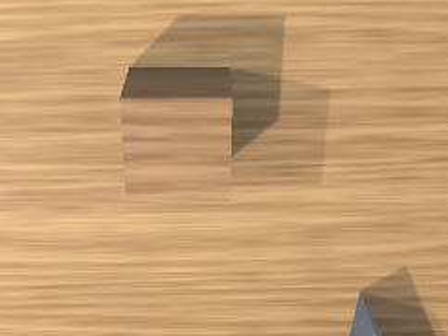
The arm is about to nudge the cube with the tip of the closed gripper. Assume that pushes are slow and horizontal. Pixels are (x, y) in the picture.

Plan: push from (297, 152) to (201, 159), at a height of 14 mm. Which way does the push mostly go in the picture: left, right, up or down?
left

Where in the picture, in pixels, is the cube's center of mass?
(178, 132)

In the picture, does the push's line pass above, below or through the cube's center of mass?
Below it

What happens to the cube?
It slides, and turns clockwise by about 30° (seen from above).
